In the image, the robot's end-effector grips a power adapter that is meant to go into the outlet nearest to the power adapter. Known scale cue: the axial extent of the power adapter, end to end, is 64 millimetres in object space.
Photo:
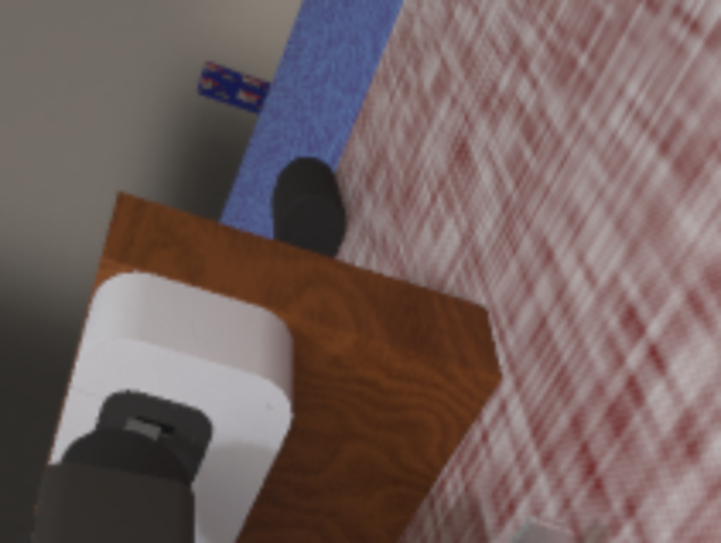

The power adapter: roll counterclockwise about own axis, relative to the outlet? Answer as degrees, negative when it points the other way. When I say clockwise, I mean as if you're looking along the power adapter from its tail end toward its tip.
3
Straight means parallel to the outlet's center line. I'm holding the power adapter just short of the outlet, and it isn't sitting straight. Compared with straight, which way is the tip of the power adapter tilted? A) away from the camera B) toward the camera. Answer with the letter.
A
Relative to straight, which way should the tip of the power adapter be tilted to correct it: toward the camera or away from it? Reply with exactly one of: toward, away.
toward
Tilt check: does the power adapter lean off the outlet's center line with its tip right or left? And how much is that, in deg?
5° right
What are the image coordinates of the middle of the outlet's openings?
[146, 451]
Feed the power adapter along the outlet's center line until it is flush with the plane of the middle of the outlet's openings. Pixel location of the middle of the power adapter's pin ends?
[137, 447]
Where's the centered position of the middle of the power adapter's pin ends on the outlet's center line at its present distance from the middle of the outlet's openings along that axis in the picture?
[145, 457]
